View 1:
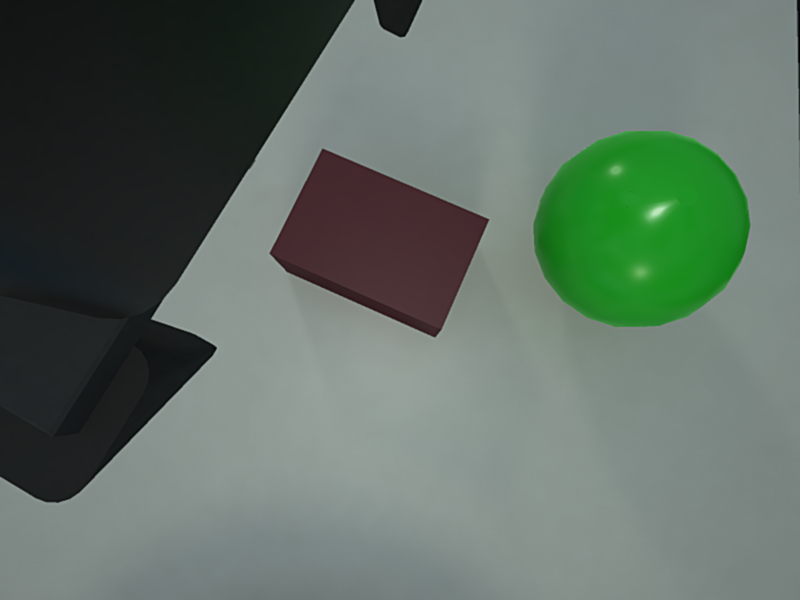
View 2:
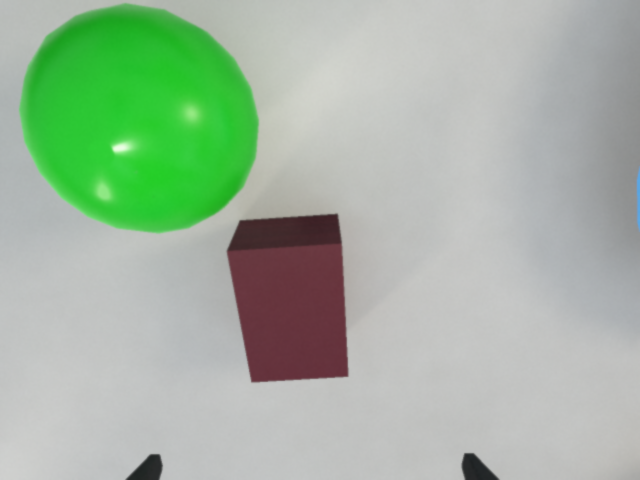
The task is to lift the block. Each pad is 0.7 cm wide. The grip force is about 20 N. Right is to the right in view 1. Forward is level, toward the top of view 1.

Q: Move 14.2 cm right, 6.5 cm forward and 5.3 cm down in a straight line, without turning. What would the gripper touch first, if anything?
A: The ball
